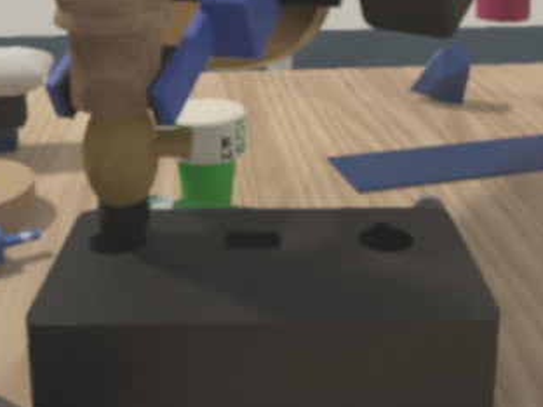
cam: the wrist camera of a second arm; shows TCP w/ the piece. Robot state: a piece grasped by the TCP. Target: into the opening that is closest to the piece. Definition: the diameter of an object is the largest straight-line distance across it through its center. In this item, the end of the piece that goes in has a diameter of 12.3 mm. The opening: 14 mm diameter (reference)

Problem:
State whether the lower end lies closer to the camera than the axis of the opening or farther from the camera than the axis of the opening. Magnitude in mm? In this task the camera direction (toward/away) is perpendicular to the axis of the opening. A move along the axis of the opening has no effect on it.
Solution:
Farther, 2.1 mm
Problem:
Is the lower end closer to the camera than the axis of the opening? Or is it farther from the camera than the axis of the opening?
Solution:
Farther
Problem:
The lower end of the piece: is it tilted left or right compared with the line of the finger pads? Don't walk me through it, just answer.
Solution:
Left
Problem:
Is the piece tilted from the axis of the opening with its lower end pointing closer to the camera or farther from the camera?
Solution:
Farther
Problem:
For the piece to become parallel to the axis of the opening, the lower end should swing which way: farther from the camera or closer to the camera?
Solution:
Closer
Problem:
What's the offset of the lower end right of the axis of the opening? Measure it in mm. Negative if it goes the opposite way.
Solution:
+1.9
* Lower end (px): (124, 224)
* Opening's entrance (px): (117, 240)
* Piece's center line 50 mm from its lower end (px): (115, 27)
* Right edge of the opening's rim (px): (147, 238)
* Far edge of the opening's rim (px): (117, 227)
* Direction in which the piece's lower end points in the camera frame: [-0.01, 0.96, 0.27]
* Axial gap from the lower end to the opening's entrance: 3.0 mm
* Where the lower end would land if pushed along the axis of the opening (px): (125, 236)
